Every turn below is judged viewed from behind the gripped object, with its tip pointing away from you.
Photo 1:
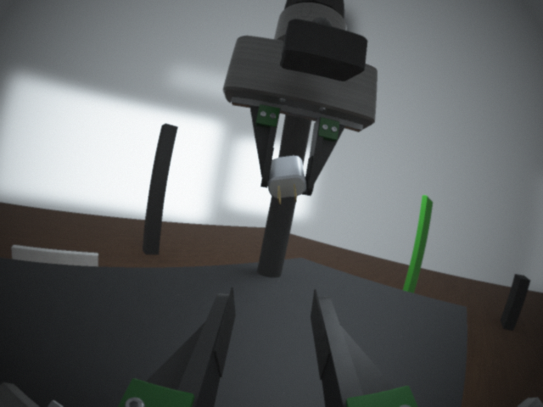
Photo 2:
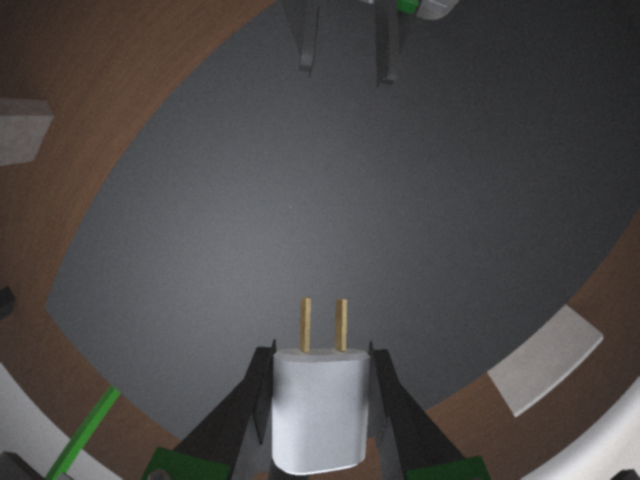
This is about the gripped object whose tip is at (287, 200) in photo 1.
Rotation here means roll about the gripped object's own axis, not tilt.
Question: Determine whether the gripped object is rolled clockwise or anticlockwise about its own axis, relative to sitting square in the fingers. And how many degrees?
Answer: clockwise, 20°
